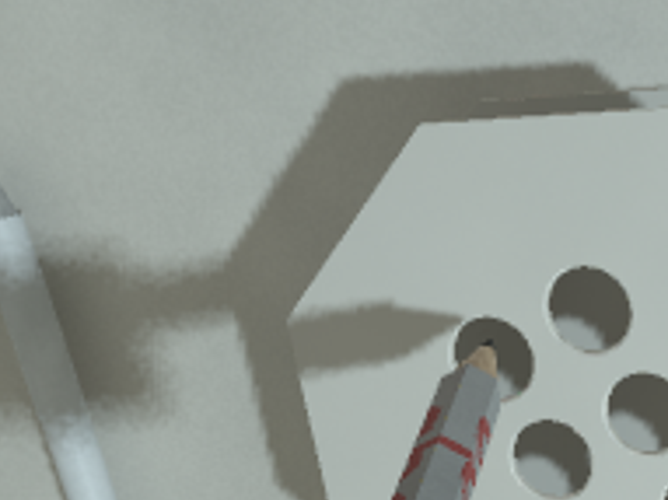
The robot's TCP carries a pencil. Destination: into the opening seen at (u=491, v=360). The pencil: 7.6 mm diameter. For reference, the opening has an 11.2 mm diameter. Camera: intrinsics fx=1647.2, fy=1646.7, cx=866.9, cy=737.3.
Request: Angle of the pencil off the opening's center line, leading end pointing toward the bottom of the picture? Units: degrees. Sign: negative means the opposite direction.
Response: -11
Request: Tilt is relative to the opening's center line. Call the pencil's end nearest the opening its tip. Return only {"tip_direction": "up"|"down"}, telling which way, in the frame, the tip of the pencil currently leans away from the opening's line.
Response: {"tip_direction": "up"}
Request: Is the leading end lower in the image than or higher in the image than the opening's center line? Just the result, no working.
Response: Higher
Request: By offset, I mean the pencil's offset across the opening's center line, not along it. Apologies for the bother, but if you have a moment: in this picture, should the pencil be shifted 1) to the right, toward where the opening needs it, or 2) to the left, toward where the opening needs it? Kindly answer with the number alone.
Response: 2
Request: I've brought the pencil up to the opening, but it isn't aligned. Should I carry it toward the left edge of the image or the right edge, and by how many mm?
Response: The left edge, 3.2 mm
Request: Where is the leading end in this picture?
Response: (490, 341)
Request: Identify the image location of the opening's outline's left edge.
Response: (450, 358)
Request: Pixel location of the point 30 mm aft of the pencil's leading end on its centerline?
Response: (446, 459)
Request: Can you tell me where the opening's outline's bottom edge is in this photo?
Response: (495, 401)
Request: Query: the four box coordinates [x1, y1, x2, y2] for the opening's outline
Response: [450, 317, 532, 401]
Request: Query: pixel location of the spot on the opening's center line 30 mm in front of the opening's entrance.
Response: (411, 427)
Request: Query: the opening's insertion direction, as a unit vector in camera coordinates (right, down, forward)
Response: [0.11, -0.46, 0.88]
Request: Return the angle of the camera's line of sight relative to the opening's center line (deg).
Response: 24°
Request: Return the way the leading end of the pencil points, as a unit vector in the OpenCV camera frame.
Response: [-0.01, -0.63, 0.78]
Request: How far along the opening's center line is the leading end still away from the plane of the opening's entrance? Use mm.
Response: 8.7 mm
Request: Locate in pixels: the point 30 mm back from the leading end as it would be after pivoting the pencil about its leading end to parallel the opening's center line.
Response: (405, 410)
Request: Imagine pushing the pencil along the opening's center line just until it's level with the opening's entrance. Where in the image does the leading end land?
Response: (511, 325)
